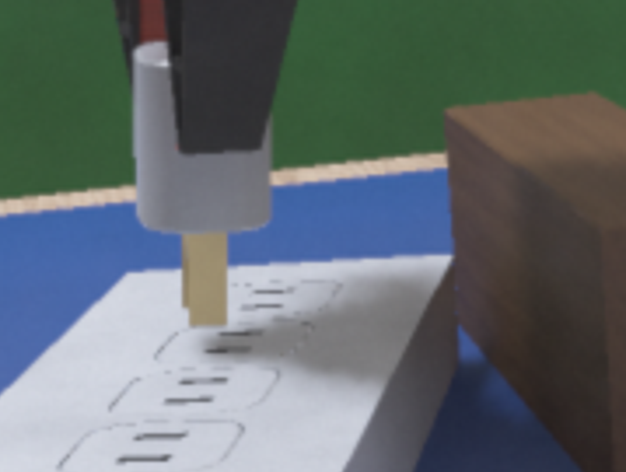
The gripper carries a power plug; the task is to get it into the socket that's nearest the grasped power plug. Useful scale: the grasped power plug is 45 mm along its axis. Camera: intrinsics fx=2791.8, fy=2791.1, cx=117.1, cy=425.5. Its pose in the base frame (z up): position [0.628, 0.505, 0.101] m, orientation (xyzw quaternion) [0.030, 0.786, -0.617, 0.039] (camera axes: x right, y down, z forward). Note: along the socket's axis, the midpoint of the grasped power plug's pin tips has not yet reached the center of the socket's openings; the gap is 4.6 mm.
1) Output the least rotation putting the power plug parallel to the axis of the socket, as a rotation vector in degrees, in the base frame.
[3, 5, 0]

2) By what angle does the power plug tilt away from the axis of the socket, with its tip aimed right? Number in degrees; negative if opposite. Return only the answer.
-4.6

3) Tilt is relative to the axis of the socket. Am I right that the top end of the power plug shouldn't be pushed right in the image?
Yes

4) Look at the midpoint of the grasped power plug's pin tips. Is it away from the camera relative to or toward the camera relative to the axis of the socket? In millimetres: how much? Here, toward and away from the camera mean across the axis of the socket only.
Can't tell exactly from this view: probably between 3.0 mm toward and 10.0 mm away. A closer look or another angle would help.

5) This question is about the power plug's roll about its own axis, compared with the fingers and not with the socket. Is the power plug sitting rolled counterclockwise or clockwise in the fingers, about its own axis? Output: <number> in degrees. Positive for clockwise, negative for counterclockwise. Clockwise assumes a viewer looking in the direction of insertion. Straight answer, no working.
8.5

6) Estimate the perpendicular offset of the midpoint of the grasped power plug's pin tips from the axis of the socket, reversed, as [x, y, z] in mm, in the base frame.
[-4.6, 0.4, 0.0]

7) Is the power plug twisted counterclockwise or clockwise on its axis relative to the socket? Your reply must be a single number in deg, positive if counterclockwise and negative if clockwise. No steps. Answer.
16.0

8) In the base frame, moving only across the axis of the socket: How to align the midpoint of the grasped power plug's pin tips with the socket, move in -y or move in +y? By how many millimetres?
Unclear from this view: somewhere between 7.0 mm -y and 5.0 mm +y. I'd look again from closer, or from another side.
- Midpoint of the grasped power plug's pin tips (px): (204, 317)
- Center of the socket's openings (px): (234, 341)
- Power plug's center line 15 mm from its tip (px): (203, 229)
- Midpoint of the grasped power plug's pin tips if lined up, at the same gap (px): (231, 314)
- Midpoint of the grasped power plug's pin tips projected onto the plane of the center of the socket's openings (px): (206, 343)
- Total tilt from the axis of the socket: 5.4 degrees
